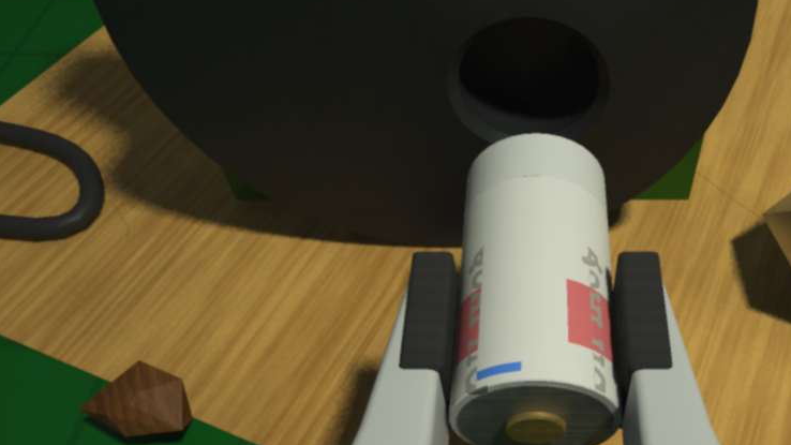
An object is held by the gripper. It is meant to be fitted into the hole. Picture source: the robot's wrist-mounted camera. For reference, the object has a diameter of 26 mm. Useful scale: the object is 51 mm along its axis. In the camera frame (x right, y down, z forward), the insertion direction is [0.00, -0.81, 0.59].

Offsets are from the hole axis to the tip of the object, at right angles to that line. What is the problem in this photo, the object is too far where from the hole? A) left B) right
B

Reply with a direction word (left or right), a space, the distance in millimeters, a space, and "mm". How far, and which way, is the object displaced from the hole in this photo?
right 1.5 mm

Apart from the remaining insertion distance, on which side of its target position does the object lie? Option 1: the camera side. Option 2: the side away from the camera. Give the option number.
2

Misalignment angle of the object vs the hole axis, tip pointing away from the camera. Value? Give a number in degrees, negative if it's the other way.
0
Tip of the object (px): [535, 184]
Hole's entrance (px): [528, 89]
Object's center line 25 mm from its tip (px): [535, 290]
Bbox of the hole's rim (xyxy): [457, 27, 599, 143]
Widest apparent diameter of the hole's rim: 142 px
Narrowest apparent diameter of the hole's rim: 116 px
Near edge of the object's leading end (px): [536, 132]
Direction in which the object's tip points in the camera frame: [0.00, -0.81, 0.59]
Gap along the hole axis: 1.93 cm
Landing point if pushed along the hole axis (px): [535, 117]
